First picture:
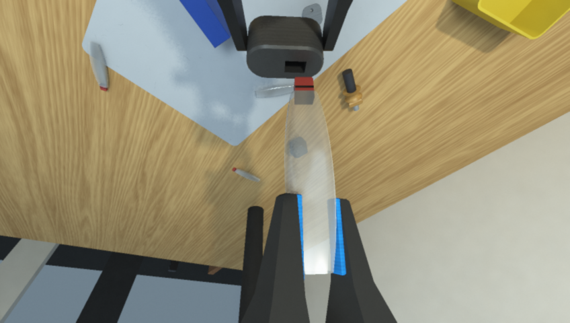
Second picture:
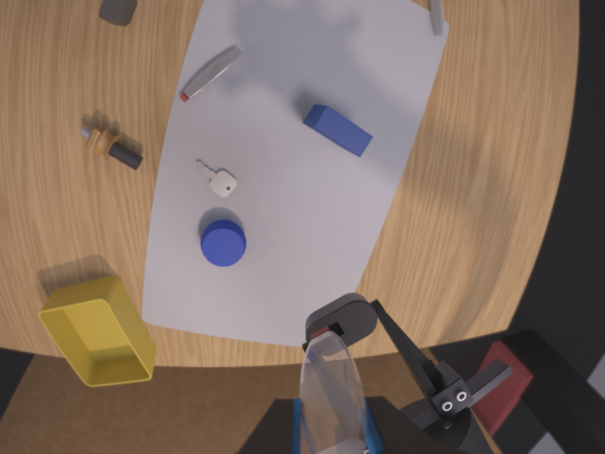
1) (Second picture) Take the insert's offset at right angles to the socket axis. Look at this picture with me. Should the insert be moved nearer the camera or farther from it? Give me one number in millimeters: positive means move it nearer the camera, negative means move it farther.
-1.5 mm
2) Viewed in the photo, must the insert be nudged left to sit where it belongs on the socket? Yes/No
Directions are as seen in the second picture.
No
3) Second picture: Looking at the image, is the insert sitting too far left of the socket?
Yes
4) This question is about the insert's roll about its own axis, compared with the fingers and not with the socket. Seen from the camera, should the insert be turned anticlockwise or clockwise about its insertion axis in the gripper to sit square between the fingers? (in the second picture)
Clockwise
